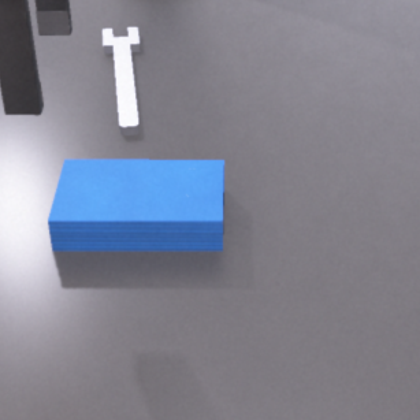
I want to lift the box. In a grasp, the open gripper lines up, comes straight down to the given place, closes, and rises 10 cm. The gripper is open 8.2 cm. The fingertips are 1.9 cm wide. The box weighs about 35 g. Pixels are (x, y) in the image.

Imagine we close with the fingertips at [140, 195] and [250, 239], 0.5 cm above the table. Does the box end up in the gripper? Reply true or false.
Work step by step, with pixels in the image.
Way in: a finger hits the box at [129, 180].
Answer: false
